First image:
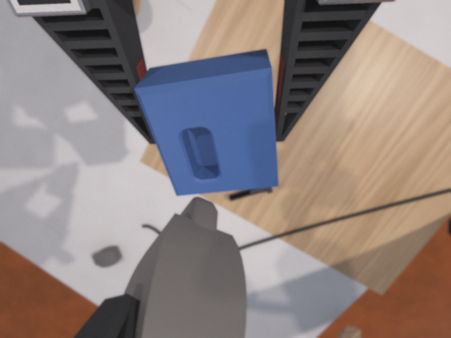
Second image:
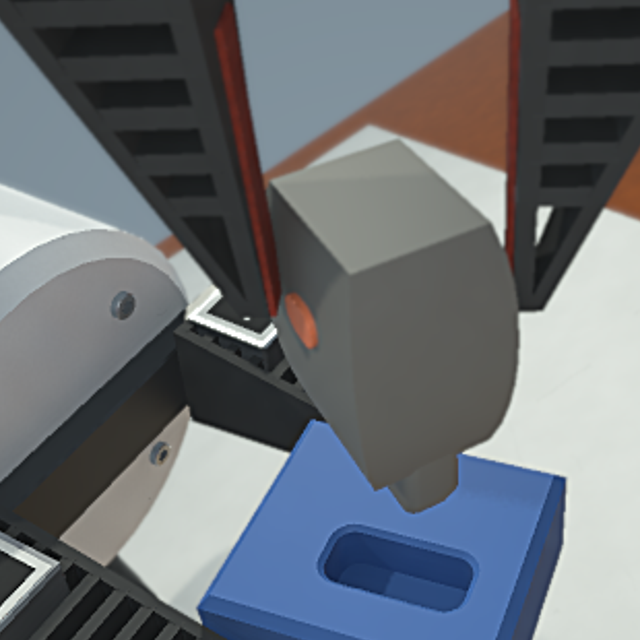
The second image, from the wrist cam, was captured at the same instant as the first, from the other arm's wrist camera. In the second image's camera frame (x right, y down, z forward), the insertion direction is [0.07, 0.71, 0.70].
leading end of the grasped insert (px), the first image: (191,216)
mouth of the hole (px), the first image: (201,157)
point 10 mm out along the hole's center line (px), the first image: (197,176)
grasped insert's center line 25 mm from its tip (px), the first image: (176,312)
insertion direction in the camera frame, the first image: [0.04, -0.63, 0.77]
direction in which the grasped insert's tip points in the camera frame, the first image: [0.03, -0.65, 0.76]
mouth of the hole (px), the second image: (397,566)
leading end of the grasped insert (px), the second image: (399,464)
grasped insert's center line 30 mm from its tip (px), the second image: (382,272)
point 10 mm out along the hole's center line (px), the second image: (391,523)
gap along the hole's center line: 23.6 mm
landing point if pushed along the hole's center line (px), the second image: (412,575)
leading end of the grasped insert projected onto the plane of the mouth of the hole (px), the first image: (201,163)

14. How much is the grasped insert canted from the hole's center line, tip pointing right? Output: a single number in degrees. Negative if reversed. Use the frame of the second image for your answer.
-1

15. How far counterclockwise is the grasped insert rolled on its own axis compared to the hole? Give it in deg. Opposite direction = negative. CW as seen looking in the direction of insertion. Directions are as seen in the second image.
-41

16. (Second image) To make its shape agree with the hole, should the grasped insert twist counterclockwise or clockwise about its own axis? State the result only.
counterclockwise

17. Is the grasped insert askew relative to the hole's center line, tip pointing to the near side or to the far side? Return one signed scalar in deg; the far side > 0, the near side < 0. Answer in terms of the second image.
1

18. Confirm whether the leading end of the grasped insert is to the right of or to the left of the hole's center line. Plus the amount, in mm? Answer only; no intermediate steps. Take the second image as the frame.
right, 2.0 mm

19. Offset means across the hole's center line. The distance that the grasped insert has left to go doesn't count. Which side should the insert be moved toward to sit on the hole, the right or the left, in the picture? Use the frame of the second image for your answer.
left

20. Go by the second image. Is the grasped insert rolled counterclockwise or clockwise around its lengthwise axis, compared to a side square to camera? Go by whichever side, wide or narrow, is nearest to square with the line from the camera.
counterclockwise

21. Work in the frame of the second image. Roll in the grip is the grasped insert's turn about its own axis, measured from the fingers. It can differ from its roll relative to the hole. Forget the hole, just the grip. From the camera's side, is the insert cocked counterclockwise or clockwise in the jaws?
counterclockwise

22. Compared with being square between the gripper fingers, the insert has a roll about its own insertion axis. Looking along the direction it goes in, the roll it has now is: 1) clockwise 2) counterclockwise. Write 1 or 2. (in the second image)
2

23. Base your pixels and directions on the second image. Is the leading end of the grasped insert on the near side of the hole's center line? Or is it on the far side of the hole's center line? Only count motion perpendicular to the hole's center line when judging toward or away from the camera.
near side

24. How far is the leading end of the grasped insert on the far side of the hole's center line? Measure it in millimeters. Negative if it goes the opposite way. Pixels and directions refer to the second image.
-1.8
